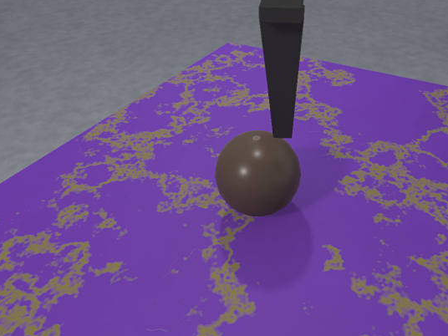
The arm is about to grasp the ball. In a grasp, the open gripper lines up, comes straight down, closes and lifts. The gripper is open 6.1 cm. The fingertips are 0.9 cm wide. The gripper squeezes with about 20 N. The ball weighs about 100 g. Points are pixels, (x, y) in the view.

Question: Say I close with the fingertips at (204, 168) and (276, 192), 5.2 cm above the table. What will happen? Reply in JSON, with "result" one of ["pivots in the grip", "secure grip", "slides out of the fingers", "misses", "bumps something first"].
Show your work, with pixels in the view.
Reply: Way in: clear.
The fingers overlap it by 0.5 cm from their tips.
They meet a corner or a slope.
That's too steep for friction to hold.
Answer: {"result": "slides out of the fingers"}
